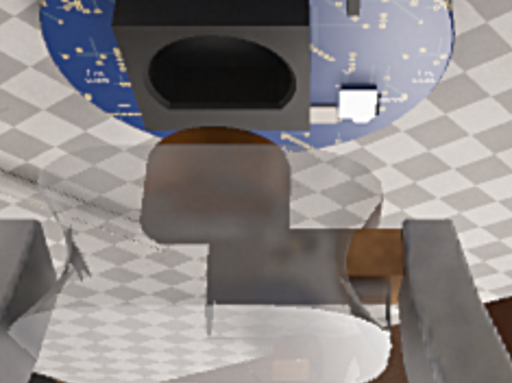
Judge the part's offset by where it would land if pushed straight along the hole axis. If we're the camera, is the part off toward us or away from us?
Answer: toward us

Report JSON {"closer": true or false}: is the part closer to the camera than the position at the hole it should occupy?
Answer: {"closer": true}

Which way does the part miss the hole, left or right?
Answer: right

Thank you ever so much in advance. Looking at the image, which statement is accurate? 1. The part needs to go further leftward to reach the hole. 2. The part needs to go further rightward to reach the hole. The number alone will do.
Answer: 1
